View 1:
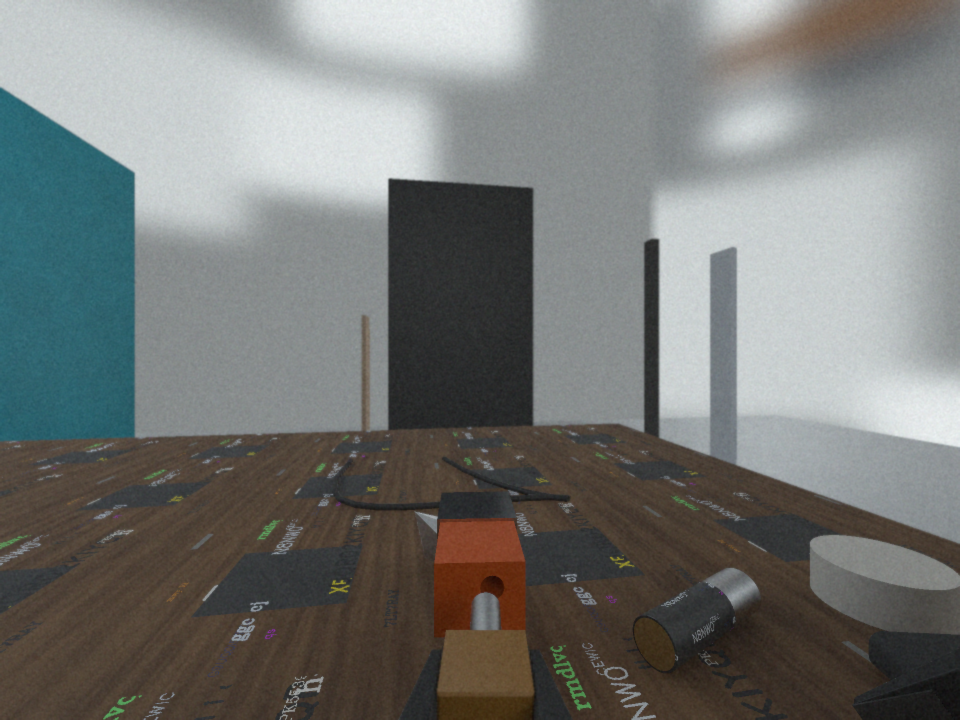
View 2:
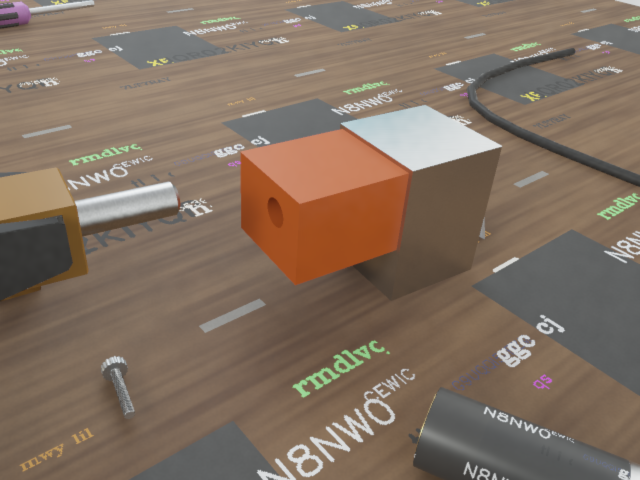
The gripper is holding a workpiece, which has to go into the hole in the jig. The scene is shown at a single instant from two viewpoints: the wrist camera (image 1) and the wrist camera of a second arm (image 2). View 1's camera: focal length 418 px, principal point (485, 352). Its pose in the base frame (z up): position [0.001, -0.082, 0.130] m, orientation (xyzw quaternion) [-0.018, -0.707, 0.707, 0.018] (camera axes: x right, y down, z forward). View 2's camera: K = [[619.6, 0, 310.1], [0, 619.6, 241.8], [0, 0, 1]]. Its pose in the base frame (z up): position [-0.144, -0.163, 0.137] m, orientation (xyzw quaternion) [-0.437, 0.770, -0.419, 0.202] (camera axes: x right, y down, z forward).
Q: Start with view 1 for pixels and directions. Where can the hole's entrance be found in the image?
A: (492, 587)

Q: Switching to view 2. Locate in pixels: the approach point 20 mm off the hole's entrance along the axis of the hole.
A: (213, 229)

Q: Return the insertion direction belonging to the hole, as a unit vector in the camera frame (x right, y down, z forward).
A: [0.84, -0.27, 0.47]

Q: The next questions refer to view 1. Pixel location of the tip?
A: (485, 605)

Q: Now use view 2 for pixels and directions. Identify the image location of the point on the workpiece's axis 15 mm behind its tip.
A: (120, 209)

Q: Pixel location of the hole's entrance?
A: (275, 212)

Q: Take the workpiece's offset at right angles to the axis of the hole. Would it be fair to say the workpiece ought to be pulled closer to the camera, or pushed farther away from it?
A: pushed

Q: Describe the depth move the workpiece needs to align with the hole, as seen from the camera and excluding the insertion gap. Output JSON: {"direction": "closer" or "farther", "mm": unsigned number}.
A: {"direction": "farther", "mm": 3}

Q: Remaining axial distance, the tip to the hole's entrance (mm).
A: 29 mm

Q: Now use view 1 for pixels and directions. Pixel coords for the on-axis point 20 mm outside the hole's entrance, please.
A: (496, 621)

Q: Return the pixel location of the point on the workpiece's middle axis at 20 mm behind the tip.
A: (485, 649)

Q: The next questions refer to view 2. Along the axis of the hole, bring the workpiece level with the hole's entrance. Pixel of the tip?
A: (269, 174)

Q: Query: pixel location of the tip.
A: (175, 197)

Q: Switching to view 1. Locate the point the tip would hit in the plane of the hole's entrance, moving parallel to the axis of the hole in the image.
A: (481, 560)

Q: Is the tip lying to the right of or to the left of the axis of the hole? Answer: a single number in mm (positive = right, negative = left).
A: -3

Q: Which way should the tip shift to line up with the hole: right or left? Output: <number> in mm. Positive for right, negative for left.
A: 3

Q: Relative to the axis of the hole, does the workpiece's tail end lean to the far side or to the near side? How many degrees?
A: 0 degrees

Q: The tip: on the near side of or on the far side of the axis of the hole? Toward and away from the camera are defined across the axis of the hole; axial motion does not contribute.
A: near side

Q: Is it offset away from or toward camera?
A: Toward
